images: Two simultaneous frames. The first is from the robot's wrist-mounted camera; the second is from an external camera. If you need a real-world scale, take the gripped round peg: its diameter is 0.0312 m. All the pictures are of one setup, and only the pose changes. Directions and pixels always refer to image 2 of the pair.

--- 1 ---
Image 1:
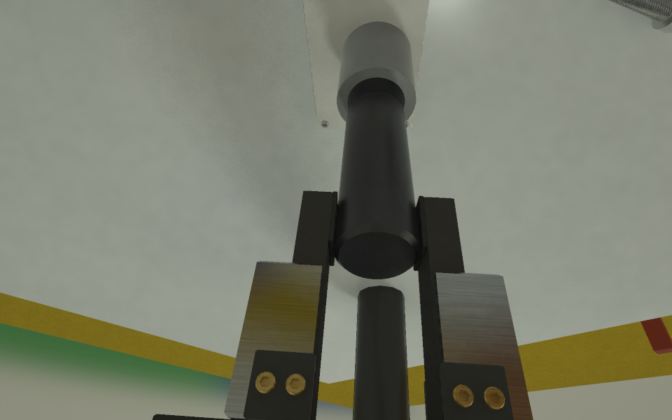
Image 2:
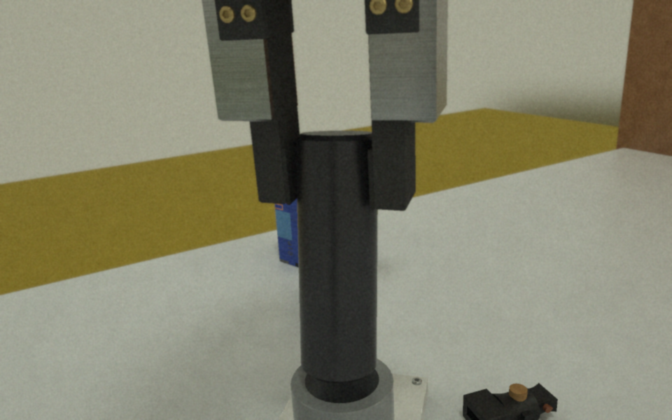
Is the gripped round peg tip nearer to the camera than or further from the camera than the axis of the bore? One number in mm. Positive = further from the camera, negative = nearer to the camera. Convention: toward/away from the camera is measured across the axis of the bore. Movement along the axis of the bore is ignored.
-2.8
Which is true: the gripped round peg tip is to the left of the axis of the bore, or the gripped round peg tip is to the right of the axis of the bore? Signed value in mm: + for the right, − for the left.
-1.0

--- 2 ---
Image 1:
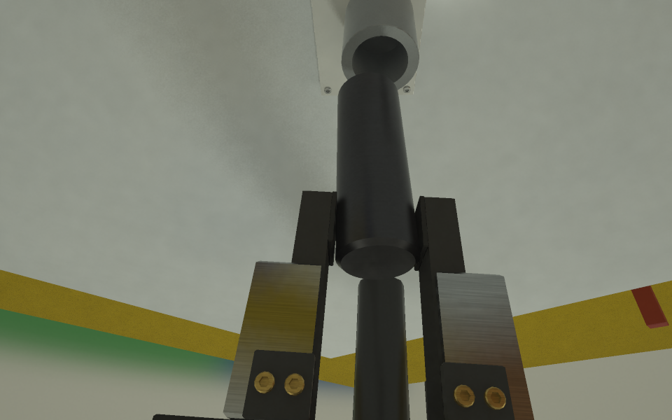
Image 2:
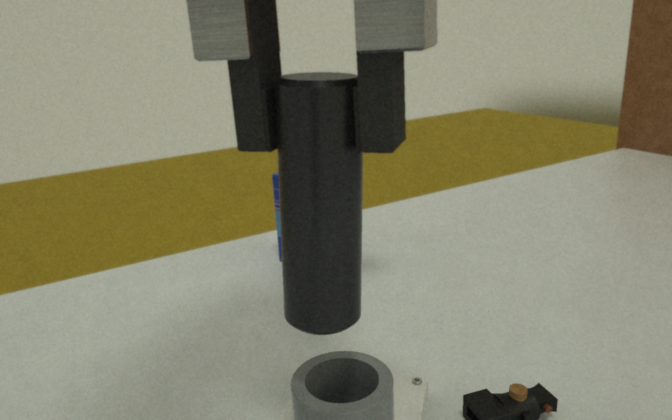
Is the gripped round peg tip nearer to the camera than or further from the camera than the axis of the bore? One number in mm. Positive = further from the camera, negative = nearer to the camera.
1.6
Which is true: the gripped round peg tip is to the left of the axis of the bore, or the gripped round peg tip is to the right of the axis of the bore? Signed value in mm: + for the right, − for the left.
-6.4
